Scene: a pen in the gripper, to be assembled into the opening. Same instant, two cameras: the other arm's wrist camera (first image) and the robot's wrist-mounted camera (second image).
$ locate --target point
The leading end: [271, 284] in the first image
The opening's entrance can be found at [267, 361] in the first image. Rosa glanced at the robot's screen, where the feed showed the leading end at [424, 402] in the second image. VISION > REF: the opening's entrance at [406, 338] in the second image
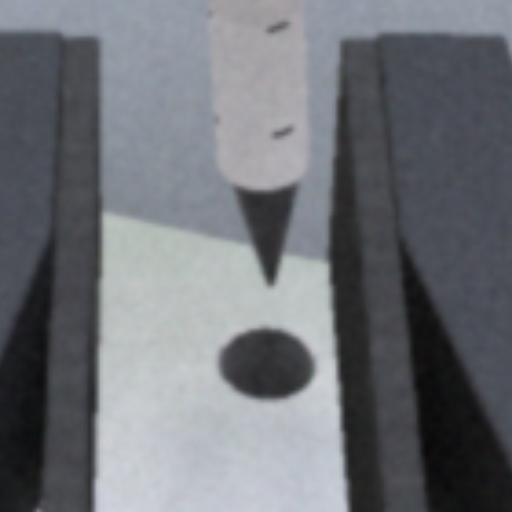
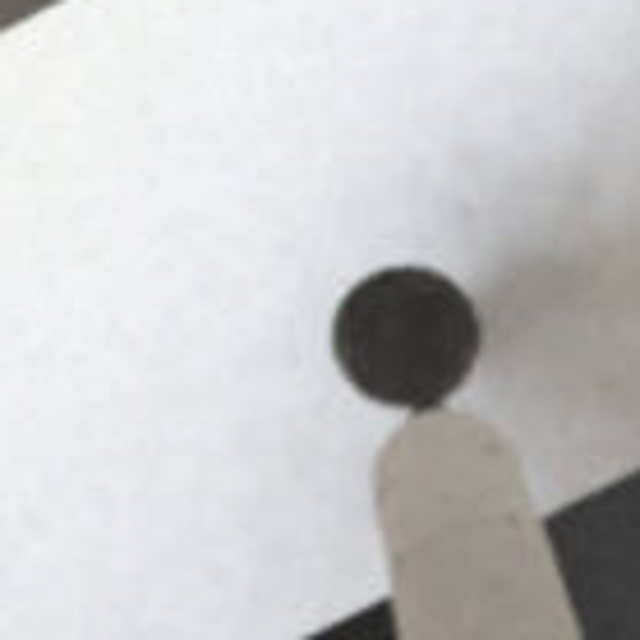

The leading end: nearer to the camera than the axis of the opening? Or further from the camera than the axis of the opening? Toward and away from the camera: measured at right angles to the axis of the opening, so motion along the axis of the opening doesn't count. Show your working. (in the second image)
The second image: leading end at [424, 402], opening at [406, 338]
The first image: leading end at [271, 284], opening at [267, 361]
Let g be the gap along the axis, d the offset away from the second image's camera, and s the offset to the right in the second image
s ≈ 1.5 mm
In the second image it looks 4.0 mm out along the axis: 0.27 g + 0.96 d - 0.01 s = 4.0
In the first image it looks 7.7 mm out along the axis: 0.67 g + 0.51 d + 0.54 s = 7.7
Solving: g = 9.0 mm, d = 1.6 mm
Answer: Further

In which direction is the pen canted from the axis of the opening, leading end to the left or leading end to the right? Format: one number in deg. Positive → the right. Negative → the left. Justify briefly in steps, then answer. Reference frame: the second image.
Leading end at [424, 402]
30 mm back along its center line: [466, 555]
If it were straight, that would be at [414, 555]
The difference has a component of 51.9 px to the right
At about 17.71 px/mm, that's 51.9 / 17.71 = 2.9 mm
Its tail end leans asin(2.9 / 30) = 6° that way, so its leading end points to the left
Answer: -6
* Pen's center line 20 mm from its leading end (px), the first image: [262, 133]
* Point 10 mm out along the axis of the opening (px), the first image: [269, 294]
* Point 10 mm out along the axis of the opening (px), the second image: [402, 380]
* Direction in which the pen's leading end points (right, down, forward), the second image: [-0.09, -0.25, 0.96]
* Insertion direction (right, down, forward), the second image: [0.00, -0.25, 0.97]
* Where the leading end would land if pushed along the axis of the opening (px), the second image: [427, 363]
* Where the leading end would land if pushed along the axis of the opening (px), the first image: [268, 345]
